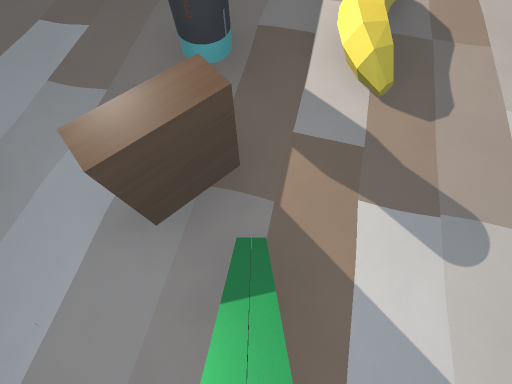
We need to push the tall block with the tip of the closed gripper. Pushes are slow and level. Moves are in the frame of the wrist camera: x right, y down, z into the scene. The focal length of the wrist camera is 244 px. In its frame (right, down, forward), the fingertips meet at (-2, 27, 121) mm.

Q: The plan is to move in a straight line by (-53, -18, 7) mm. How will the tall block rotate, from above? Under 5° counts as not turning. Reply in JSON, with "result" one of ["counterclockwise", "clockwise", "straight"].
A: {"result": "clockwise"}

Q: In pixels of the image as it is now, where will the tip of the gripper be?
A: (150, 208)

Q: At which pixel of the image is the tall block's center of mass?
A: (174, 152)
